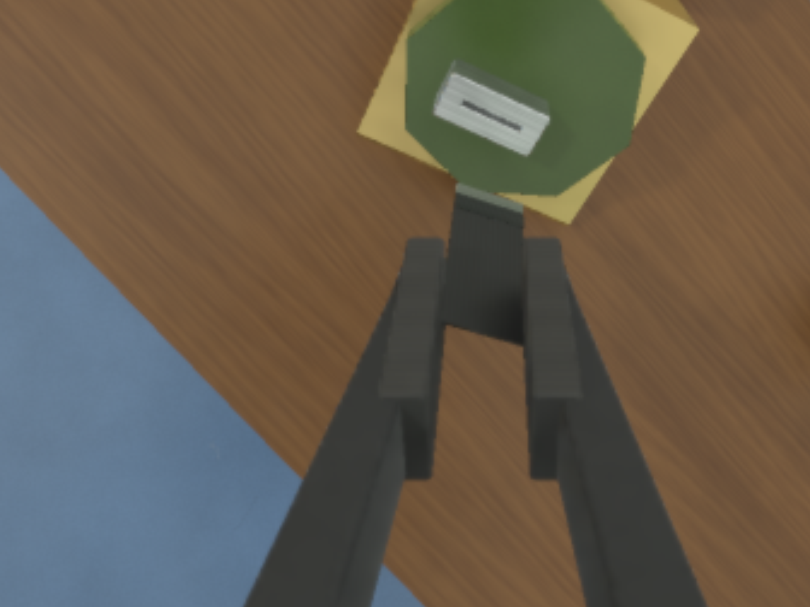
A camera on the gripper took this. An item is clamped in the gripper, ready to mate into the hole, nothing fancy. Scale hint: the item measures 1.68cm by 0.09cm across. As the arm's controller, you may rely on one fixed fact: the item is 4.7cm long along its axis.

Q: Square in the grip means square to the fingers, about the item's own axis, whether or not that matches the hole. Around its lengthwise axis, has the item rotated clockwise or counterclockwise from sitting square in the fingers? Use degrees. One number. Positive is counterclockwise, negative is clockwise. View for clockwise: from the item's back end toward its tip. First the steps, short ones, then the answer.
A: Across its tip, its midline runs from (456, 184) to (522, 205)
Square in the fingers, that would run from (454, 194) to (525, 195)
So it's rolled about 20° clockwise
Answer: -20
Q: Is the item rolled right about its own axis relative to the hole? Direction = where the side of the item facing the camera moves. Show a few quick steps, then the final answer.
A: Across its tip, its midline runs from (456, 184) to (522, 205)
Matched to the hole, that would run from (458, 181) to (521, 208)
So it's rolled about 6° left
Answer: No
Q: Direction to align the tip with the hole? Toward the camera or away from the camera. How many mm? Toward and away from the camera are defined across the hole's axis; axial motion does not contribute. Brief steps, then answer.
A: Tip at (489, 194), hole at (491, 116)
Gap along the axis ≈ 29.9 mm
Pushed straight in, it lands at (491, 137)
Its miss has a component of 21.2 px away from the camera
Scale that way ≈ 3.3 px/mm
Offset = 21.2 / 3.3 = 6.4 mm
Answer: 6.4 mm toward
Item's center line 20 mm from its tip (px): (487, 245)
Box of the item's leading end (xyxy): [455, 182, 523, 207]
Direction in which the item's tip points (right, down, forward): [0.03, -0.51, 0.86]
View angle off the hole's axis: 25°
